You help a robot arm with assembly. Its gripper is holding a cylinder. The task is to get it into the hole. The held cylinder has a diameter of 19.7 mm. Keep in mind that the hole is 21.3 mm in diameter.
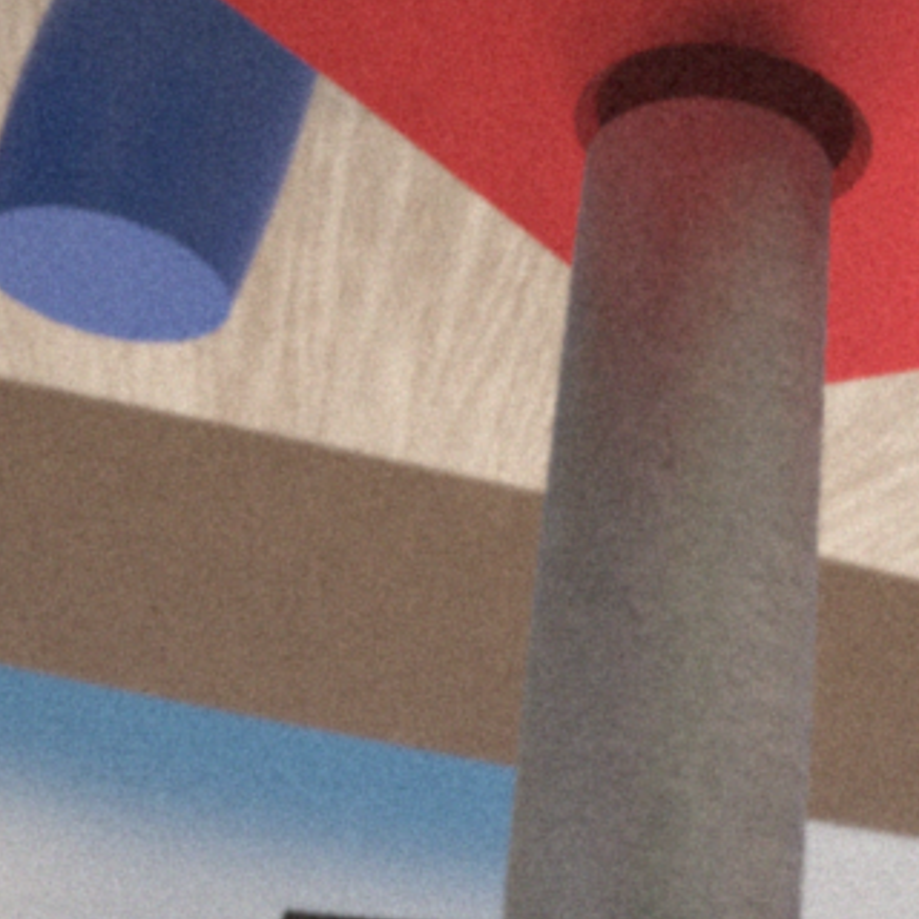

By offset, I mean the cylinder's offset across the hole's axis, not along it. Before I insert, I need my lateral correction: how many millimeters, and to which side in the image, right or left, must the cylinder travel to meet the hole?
1 mm, right
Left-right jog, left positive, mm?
-1 mm
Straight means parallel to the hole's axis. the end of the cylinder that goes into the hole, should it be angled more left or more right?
right
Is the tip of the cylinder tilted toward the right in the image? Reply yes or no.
no
